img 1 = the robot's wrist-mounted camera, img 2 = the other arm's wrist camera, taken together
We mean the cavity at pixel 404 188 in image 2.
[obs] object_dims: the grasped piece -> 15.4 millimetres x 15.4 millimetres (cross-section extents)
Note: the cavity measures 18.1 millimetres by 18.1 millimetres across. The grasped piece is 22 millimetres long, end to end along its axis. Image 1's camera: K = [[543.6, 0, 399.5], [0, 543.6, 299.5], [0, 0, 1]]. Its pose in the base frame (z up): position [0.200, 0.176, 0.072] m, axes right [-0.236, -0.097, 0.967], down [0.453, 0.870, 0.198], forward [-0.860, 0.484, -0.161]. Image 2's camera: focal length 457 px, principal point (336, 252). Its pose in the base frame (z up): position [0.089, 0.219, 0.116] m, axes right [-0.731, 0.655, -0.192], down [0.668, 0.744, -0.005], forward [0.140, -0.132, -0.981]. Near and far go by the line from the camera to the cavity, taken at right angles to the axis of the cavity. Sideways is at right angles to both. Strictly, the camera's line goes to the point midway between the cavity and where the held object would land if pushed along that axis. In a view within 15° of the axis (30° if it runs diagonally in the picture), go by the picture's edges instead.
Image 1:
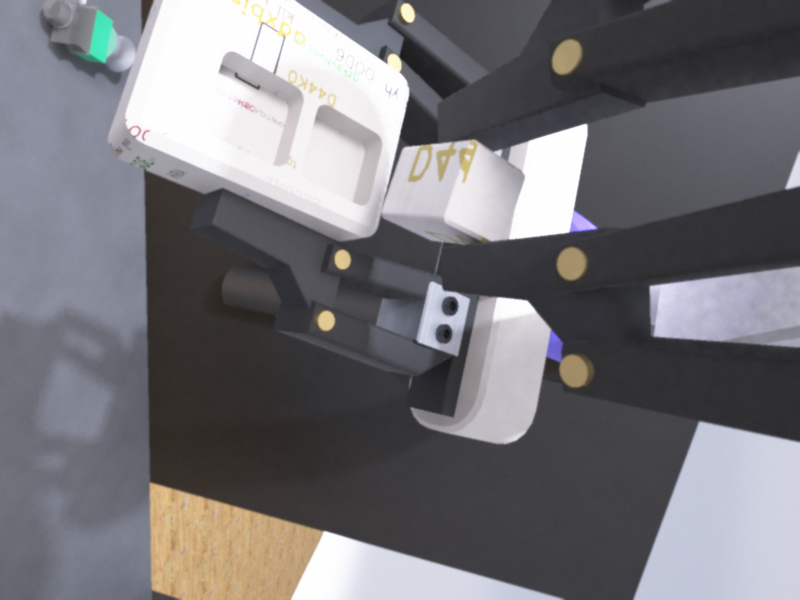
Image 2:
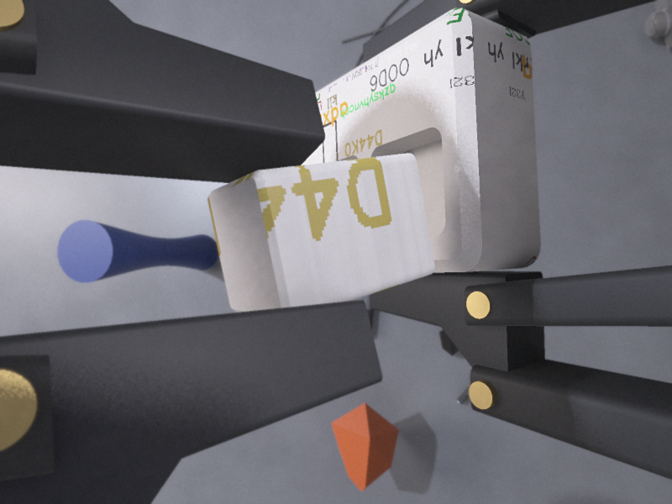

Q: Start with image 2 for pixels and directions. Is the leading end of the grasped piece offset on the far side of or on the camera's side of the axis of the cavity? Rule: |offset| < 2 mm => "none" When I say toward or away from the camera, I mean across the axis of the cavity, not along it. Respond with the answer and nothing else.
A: camera's side
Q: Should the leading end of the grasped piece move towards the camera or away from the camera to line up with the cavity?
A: away
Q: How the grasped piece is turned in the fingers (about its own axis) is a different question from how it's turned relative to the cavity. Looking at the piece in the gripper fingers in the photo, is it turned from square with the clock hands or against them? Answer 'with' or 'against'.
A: with
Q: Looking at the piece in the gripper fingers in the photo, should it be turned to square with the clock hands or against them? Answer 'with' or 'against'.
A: against
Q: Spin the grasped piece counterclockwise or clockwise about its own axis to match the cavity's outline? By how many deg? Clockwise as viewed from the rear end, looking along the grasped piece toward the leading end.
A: 0.0°
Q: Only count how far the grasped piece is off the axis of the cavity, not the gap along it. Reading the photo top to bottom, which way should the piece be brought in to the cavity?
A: Toward the top
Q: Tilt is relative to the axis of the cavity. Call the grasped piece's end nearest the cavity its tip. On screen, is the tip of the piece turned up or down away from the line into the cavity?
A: up
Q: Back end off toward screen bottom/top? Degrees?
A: Toward screen bottom, 10.6°
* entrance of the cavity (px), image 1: (344, 156)
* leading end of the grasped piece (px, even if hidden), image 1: (418, 195)
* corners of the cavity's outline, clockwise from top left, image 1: (319, 99), (384, 137), (367, 209), (299, 177)
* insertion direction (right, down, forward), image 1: [-0.62, 0.01, 0.79]
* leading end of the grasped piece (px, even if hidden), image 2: (388, 218)
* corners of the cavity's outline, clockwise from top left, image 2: (369, 149), (441, 123), (446, 235), (373, 242)
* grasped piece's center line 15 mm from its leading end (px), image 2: (294, 239)
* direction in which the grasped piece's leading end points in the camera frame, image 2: [0.80, -0.20, 0.56]
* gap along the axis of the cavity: 14 mm
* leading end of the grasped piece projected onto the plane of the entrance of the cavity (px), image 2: (458, 221)
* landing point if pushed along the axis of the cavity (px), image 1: (378, 205)
